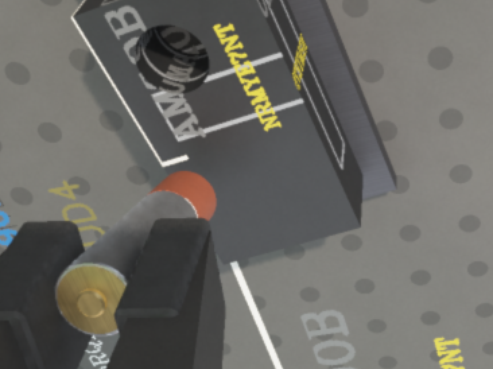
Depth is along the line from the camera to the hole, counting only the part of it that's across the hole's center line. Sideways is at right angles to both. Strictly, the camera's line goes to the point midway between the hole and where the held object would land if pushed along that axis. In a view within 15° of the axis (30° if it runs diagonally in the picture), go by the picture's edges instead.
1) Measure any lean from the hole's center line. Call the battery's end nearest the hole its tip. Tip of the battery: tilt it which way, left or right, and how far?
10° to the left
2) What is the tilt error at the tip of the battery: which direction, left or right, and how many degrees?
Right, 10°
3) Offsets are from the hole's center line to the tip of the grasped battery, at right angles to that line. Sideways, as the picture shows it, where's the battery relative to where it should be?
Too far right
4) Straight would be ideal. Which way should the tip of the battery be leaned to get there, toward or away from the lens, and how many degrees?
Toward the lens, 16°
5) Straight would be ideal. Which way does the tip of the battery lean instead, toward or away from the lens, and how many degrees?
Away from the lens, 16°
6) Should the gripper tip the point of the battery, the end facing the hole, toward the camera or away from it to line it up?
Toward the camera
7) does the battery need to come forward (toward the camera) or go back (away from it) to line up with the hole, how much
forward, 20.2 mm
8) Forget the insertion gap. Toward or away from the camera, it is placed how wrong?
Too far away from the camera
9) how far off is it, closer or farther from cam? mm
farther, 20.2 mm
